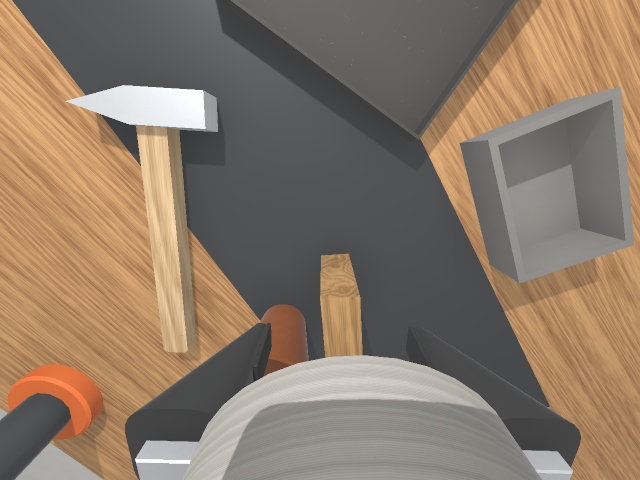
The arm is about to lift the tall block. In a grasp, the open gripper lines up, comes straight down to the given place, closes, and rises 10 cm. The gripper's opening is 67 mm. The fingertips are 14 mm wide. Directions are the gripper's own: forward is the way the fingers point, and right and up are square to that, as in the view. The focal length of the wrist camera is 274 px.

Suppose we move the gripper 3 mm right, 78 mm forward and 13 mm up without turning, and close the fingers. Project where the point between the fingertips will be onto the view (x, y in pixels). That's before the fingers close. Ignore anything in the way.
(338, 257)

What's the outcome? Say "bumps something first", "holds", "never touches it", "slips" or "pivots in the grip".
never touches it

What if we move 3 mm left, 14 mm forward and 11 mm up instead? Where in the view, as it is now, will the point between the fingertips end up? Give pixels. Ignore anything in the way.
(333, 302)

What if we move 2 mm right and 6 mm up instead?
(343, 326)

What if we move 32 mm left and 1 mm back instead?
(274, 335)

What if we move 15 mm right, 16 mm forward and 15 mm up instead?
(367, 294)

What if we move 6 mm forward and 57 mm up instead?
(343, 220)

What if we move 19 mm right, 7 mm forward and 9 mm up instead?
(375, 312)

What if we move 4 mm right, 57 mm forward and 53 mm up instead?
(344, 210)

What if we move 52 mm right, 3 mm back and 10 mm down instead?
(444, 360)
